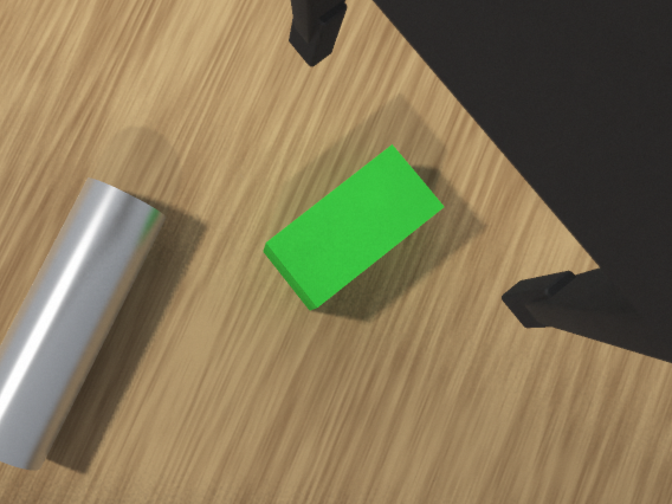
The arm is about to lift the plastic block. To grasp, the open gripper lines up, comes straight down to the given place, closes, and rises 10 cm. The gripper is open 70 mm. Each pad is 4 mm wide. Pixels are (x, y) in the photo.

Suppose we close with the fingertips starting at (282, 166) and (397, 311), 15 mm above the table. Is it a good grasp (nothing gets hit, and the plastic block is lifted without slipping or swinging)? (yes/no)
yes
